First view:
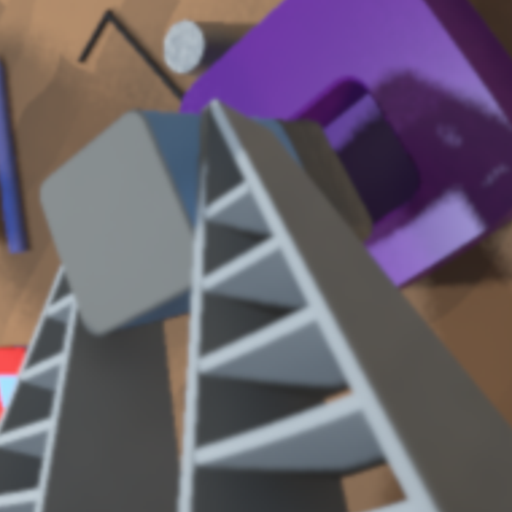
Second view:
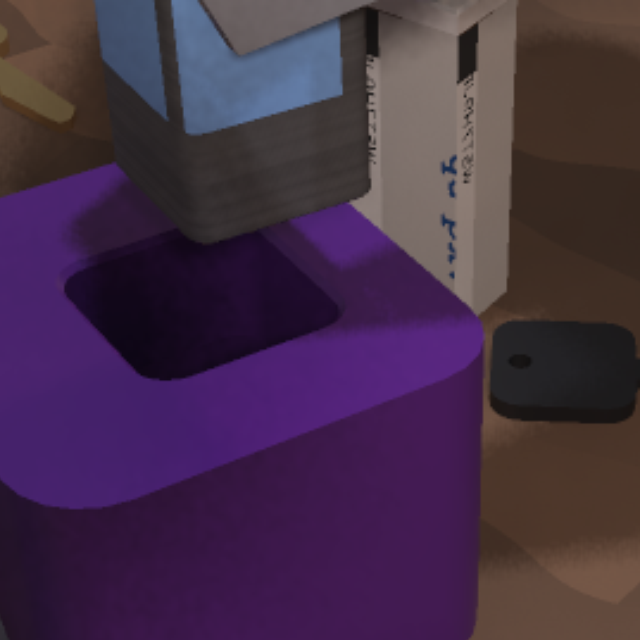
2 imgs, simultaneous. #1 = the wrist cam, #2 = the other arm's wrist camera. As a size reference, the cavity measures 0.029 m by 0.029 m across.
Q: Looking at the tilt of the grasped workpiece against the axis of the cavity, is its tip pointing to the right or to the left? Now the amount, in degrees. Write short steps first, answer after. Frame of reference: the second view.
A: Tip at x=242, y=176
10 mm back along its center line: x=236, y=102
If it were straight, that would be at x=237, y=103
The difference has a component of 0.7 px to the left
At about 8.28 px/mm, that's 0.7 / 8.28 = 0.1 mm
Its rear end leans asin(0.1 / 10) = 1° that way, so its tip points to the right
Answer: Right, 1°

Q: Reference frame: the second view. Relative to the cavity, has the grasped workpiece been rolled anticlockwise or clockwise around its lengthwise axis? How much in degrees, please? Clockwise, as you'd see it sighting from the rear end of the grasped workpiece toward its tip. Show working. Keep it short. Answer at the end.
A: Across its tip, its midline runs from x=154, y=202 to x=327, y=151
Matched to the cavity, that would run from x=156, y=204 to x=325, y=150
So it's rolled about 2° clockwise
Answer: Clockwise, 2°

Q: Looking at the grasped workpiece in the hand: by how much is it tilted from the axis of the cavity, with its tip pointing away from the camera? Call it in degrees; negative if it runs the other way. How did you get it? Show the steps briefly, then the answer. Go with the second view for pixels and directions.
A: If it were straight, the grasped workpiece would be seen about 60° from end-on
It's seen about 61° from end-on
Its rear end leans 61 - 60 = 1° further from the camera, so its tip points nearer to the camera
Answer: -1

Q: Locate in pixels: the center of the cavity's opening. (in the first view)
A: x=335, y=167

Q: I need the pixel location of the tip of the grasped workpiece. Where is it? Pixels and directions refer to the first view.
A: x=295, y=206

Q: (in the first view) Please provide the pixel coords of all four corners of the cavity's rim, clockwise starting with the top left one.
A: x=257, y=147, x=352, y=70, x=425, y=187, x=317, y=260

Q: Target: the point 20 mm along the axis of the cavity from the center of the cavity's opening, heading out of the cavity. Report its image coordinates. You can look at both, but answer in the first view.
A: x=283, y=172

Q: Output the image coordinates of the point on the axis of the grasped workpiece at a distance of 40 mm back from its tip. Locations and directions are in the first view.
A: x=149, y=224

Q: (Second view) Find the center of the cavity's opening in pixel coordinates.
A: x=200, y=293

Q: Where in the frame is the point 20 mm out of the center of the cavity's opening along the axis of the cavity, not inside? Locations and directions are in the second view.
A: x=186, y=155

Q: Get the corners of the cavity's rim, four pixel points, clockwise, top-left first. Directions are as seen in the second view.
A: x=50, y=273, x=242, y=210, x=353, y=312, x=153, y=385

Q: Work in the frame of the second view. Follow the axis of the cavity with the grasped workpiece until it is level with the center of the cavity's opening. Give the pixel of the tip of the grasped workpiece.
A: x=251, y=290

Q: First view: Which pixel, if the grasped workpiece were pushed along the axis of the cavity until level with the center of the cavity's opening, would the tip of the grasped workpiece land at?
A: x=338, y=198
